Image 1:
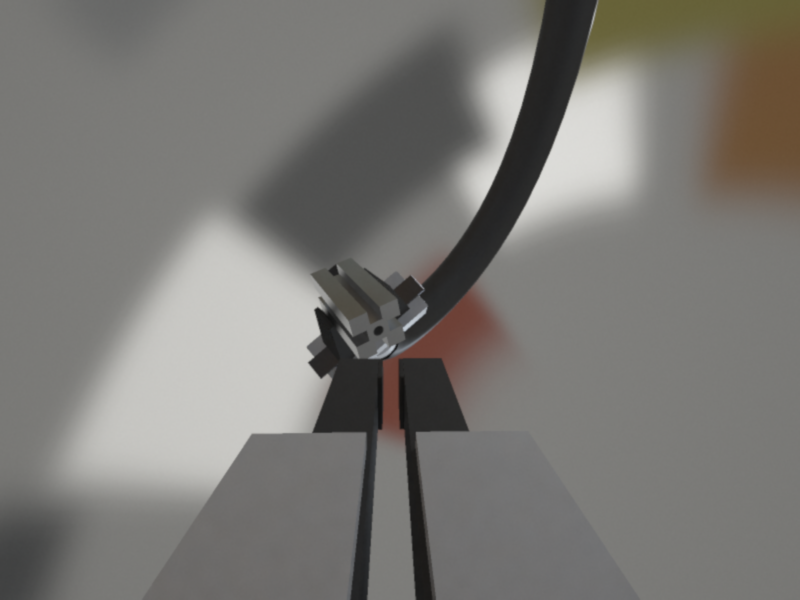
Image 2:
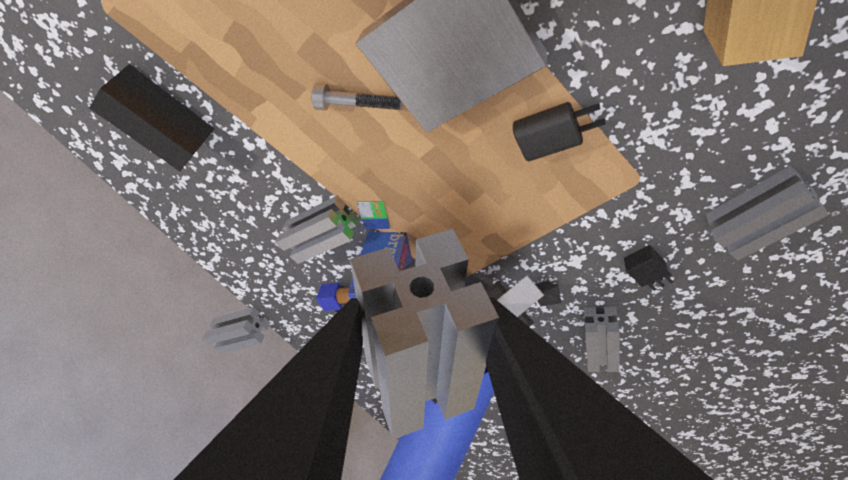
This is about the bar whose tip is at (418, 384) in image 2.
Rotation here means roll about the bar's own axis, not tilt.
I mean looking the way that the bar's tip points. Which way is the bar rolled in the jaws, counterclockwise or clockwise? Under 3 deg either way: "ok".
Counterclockwise
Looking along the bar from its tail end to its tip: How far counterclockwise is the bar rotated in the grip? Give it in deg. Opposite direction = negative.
+20
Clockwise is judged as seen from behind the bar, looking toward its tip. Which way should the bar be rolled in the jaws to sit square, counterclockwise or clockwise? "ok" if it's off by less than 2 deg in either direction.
Clockwise
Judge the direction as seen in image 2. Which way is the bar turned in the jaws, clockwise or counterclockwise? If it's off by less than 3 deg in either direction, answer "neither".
Counterclockwise
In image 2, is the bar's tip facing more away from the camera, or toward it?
Away
